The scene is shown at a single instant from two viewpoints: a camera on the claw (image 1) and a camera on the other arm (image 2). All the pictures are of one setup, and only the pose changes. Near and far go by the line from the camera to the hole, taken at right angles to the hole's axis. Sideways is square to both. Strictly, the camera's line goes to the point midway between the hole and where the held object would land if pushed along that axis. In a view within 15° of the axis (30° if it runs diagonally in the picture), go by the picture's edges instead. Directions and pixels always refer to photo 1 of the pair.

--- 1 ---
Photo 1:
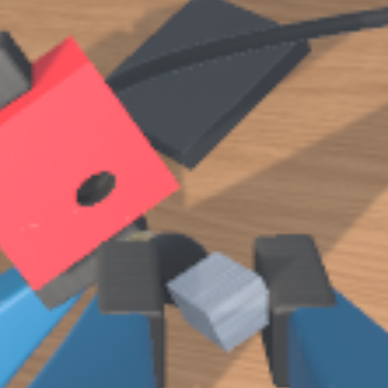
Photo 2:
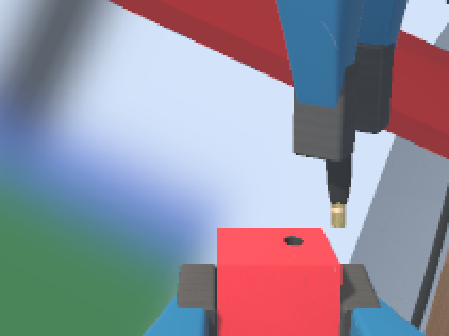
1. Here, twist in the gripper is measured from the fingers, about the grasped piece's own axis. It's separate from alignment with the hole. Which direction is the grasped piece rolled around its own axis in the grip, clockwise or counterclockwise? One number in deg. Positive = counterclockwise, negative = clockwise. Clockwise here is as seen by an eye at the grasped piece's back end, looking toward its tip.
26
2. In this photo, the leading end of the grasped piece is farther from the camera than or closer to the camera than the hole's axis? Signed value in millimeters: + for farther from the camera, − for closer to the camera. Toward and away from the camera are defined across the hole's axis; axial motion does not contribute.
9.4
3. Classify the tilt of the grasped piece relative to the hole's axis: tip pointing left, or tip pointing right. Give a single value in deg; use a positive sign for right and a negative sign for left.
-12
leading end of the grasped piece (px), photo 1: (136,243)
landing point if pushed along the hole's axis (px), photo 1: (132,236)

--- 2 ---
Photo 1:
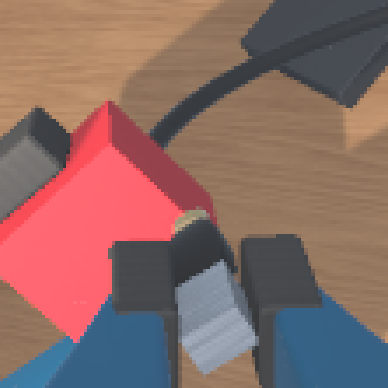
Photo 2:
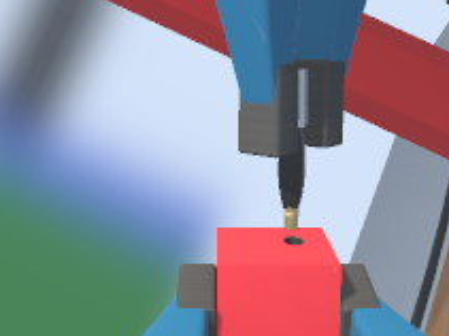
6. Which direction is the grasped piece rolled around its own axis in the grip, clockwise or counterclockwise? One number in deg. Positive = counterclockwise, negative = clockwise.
31
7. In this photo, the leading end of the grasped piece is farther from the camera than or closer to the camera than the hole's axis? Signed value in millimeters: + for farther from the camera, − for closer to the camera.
-5.8
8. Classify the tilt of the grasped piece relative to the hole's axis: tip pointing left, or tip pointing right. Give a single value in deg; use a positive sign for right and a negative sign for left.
-2
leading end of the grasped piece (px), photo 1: (189,220)
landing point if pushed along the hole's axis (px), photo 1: (189,219)

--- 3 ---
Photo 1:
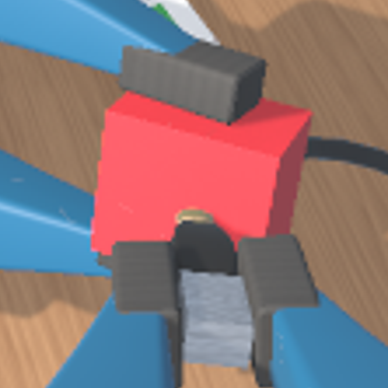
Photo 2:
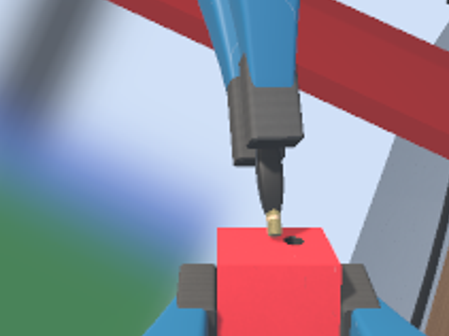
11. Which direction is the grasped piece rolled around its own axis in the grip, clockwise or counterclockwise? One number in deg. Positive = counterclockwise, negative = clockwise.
-8
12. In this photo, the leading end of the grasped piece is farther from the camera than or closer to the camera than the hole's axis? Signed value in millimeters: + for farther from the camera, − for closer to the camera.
-3.6
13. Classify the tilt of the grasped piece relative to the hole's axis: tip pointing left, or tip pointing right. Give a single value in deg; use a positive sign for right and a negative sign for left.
-19
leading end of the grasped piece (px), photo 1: (194,217)
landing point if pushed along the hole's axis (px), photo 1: (197,214)

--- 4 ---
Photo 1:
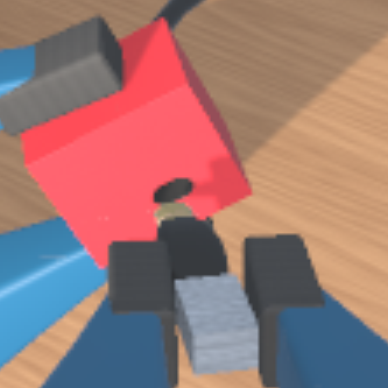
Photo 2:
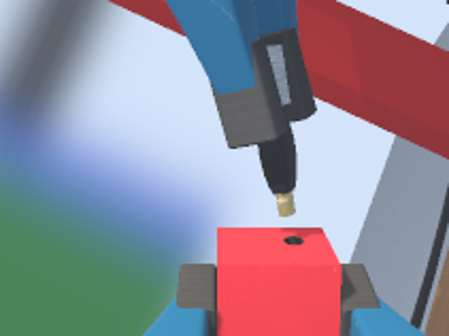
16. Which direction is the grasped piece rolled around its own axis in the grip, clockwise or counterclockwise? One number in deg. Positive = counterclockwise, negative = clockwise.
0
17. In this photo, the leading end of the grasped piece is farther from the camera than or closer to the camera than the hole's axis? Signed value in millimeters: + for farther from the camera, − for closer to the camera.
-1.3
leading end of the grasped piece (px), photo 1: (172,211)
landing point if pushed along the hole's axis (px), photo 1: (165,186)

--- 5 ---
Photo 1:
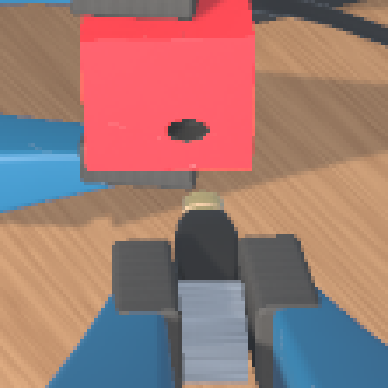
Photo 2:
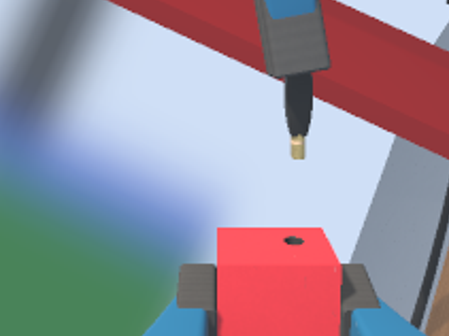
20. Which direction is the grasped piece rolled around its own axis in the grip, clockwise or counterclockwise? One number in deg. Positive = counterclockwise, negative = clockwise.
0
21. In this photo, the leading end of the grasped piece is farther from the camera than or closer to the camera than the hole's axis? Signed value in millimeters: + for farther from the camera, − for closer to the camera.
0.9
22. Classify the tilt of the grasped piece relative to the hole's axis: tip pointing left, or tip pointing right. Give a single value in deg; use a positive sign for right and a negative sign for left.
0
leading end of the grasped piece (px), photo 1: (202,199)
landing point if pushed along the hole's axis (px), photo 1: (197,135)
